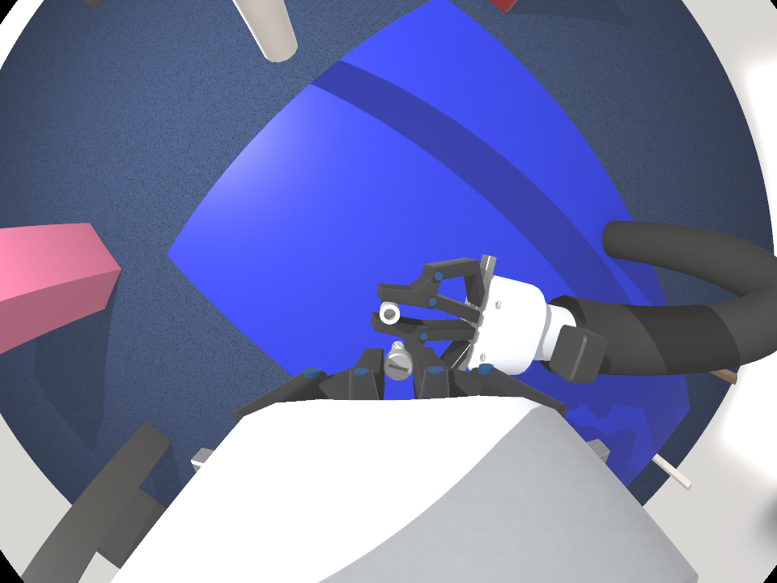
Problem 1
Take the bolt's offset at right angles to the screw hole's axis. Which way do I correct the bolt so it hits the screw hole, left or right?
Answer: left
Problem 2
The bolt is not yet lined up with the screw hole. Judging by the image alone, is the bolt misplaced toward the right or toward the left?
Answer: Toward the right
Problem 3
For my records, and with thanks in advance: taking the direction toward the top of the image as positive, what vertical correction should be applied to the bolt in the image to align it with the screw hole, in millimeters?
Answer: +8.6 mm
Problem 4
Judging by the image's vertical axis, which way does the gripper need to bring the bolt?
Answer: Up
